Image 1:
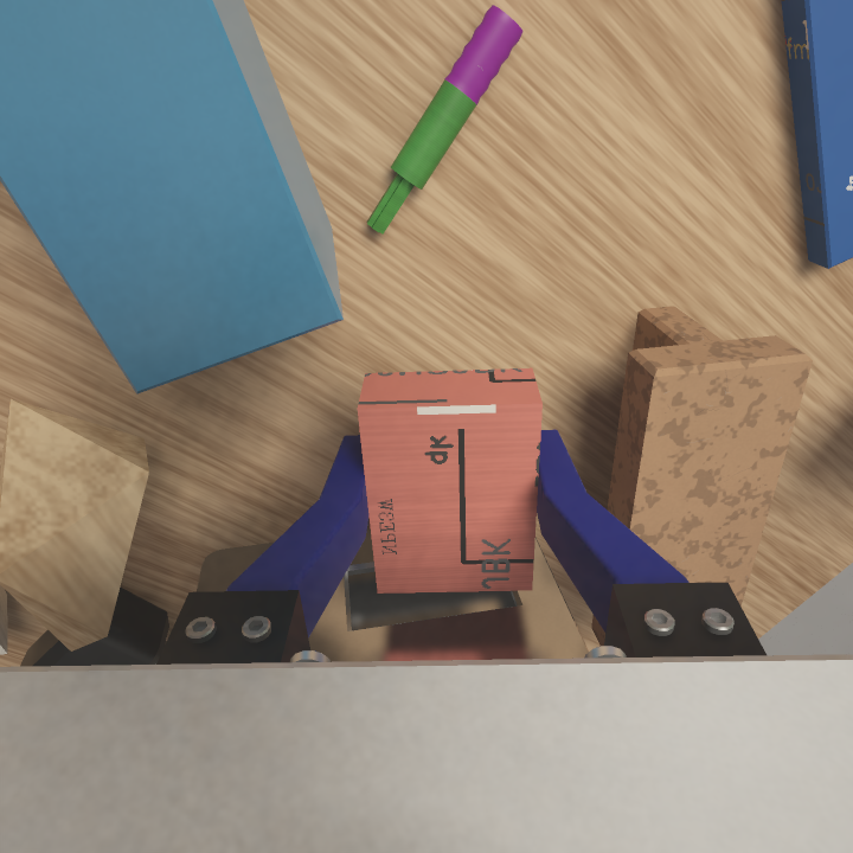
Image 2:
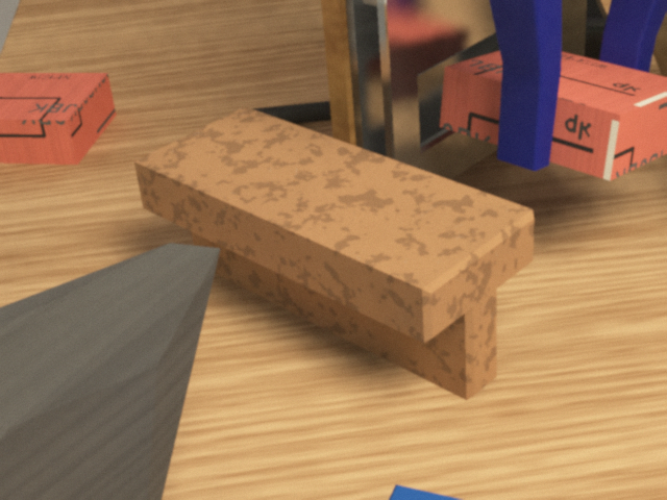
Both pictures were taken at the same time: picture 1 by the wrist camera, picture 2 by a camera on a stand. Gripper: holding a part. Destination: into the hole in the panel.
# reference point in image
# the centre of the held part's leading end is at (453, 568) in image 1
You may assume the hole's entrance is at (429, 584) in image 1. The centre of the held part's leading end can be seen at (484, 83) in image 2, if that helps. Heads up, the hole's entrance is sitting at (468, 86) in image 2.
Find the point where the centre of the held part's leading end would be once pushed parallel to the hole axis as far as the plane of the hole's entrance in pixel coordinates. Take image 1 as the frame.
(454, 596)

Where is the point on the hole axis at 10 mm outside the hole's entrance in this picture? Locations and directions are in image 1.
(427, 554)

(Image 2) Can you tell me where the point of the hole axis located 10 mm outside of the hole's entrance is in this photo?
(499, 95)

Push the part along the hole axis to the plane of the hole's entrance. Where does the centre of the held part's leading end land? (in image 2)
(455, 75)

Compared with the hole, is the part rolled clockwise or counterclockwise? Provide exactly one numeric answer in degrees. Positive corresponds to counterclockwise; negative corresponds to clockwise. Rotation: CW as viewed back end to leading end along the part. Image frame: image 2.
-10

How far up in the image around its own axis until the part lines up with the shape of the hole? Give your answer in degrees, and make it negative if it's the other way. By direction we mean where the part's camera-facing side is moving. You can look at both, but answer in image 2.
-10

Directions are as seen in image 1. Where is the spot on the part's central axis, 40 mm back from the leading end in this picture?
(449, 421)

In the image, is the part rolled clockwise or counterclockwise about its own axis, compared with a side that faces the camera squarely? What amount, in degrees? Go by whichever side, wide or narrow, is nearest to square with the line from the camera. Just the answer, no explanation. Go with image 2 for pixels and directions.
counterclockwise, 20°

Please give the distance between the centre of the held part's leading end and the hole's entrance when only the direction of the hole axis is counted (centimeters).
0.9 cm

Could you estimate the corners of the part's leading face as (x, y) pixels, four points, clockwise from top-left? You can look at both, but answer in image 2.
(444, 66), (526, 43), (519, 98), (439, 126)

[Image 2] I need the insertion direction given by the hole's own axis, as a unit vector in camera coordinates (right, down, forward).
[-0.73, -0.32, 0.60]

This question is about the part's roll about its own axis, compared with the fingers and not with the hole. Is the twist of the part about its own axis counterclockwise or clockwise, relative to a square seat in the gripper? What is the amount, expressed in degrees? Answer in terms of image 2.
0°

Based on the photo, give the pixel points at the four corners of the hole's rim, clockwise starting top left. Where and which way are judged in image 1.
(347, 568), (496, 547), (517, 602), (351, 627)

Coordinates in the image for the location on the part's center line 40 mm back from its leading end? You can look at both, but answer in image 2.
(623, 122)

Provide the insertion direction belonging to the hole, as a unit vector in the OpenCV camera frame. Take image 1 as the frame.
[0.04, 0.86, 0.51]

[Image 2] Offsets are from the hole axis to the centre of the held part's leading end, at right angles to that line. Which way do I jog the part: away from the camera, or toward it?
away
